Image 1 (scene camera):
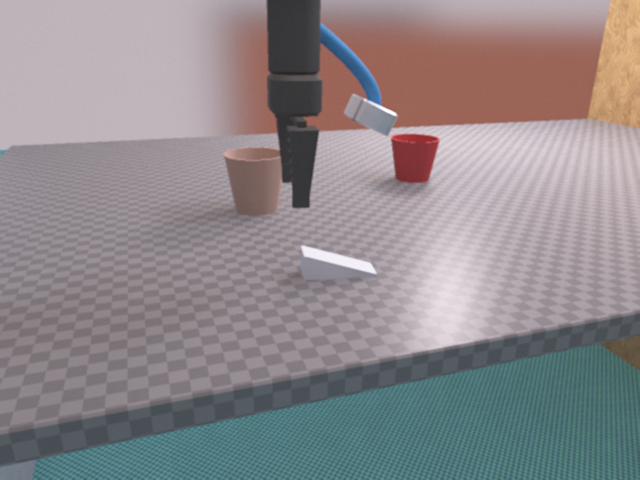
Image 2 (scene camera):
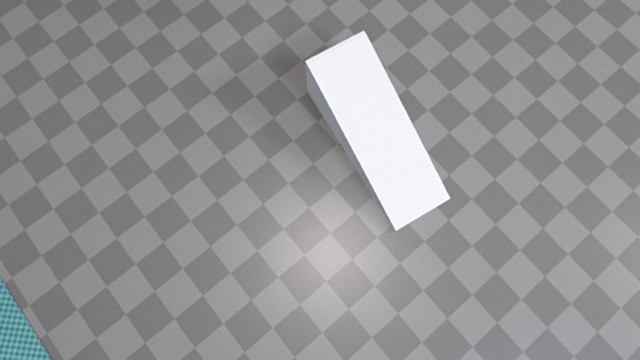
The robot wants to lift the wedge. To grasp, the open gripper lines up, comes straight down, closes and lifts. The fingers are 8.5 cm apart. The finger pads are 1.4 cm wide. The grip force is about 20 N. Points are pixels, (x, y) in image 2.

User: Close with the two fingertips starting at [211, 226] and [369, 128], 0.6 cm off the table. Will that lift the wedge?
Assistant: No.
